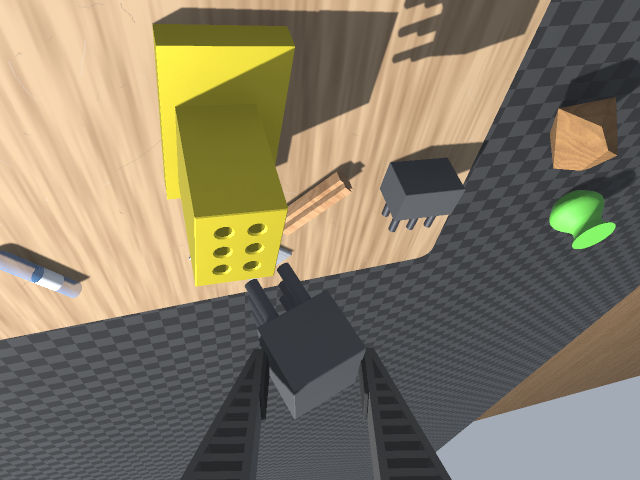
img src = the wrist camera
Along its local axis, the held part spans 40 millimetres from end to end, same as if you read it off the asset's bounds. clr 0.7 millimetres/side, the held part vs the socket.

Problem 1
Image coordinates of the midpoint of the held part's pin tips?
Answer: (268, 290)

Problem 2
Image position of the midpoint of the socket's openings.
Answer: (238, 250)

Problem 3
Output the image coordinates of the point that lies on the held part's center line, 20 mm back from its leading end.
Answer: (297, 337)

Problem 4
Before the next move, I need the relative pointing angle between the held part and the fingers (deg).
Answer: 41

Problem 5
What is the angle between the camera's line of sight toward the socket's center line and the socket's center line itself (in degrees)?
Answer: 56

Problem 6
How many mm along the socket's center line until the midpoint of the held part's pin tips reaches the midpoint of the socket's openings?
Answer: 20.9 mm

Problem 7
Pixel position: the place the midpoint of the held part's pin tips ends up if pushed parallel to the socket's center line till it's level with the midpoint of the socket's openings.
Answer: (256, 243)

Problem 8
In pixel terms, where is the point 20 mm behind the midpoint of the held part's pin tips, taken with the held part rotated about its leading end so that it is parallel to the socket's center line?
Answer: (281, 341)

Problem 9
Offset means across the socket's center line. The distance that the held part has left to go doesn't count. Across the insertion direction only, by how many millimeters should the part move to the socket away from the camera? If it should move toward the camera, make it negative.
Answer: +2.2 mm

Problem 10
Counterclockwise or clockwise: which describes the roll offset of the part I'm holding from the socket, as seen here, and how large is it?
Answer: Counterclockwise, 10°.

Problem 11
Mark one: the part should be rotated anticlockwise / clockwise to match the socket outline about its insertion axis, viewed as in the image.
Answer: clockwise

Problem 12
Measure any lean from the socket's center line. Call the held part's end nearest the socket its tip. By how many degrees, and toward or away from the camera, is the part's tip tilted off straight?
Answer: 4 degrees, toward the camera.

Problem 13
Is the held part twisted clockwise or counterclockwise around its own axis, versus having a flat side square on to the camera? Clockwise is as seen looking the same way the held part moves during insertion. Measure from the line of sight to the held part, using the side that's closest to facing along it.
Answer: Clockwise

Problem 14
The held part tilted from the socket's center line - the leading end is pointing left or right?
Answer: Left
